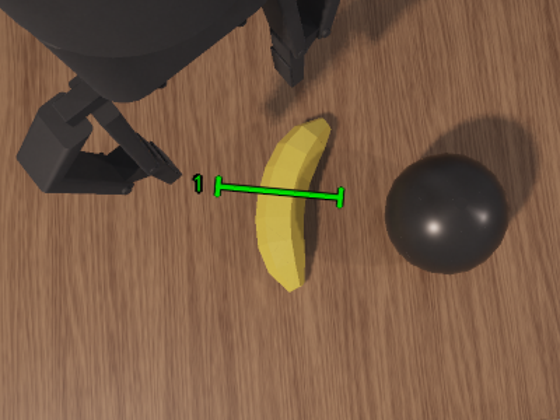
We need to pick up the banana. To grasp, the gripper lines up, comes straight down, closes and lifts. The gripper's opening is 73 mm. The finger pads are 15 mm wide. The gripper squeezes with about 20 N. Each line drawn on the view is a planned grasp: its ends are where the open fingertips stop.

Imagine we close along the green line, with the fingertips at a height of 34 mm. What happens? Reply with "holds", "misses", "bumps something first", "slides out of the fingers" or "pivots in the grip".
misses
